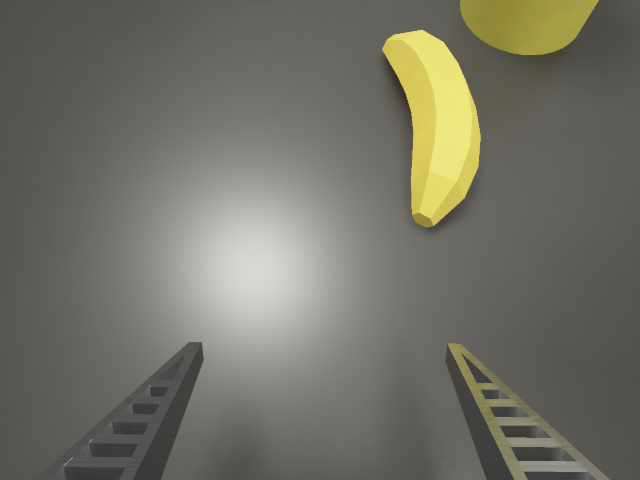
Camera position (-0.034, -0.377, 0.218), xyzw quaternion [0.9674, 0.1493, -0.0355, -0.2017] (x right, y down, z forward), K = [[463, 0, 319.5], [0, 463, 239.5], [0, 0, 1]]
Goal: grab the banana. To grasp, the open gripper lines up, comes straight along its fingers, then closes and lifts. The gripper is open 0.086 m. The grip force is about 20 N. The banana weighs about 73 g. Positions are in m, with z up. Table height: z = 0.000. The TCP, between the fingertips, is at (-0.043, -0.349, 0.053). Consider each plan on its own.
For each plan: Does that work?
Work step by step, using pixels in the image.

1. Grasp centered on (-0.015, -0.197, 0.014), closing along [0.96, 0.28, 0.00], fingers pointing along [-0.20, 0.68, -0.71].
Open fingertips: (378, 110) and (536, 112)
Their height above the table: 0.014 m
Way in: clear.
The fingers overlap it by 0.026 m from their tips.
Width at the pads: 0.035 m
Once gripped, the pads press on it head-on.
Weight: about 73 g
Center of mass: (435, 111)
The pads can hold that.
Answer: Yes.

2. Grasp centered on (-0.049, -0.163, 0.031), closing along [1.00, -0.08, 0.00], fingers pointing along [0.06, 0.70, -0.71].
Open fingertips: (343, 9) and (493, 52)
Their height above the table: 0.031 m
Way in: clear.
The fingers overlap it by 0.002 m from their tips.
They only catch its edge, so the first finger pushes it aside.
Answer: No.

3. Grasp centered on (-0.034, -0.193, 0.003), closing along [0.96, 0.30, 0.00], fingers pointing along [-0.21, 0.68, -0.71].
Open fingertips: (346, 111) and (496, 111)
Their height above the table: 0.003 m
Way in: clear.
The fingers overlap it by 0.041 m from their tips.
Width at the pads: 0.035 m
Once gripped, the pads press on it about 5° from head-on.
Weight: about 73 g
Center of mass: (435, 111)
The pads can hold that.
Answer: Yes.

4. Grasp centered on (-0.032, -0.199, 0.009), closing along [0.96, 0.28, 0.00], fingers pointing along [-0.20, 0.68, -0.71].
Open fingertips: (346, 112) and (501, 115)
Their height above the table: 0.009 m
Way in: clear.
The fingers overlap it by 0.033 m from their tips.
Width at the pads: 0.035 m
Once gripped, the pads press on it head-on.
Weight: about 73 g
Center of mass: (435, 111)
The pads can hold that.
Answer: Yes.

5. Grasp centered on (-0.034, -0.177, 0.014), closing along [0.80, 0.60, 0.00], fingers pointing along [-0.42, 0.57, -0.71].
Open fingertips: (359, 96) and (498, 57)
Their height above the table: 0.014 m
Way in: clear.
The fingers overlap it by 0.027 m from their tips.
Width at the pads: 0.034 m
Once gripped, the pads press on it head-on.
Weight: about 73 g
Center of mass: (435, 111)
The pads can hold that.
Answer: Yes.
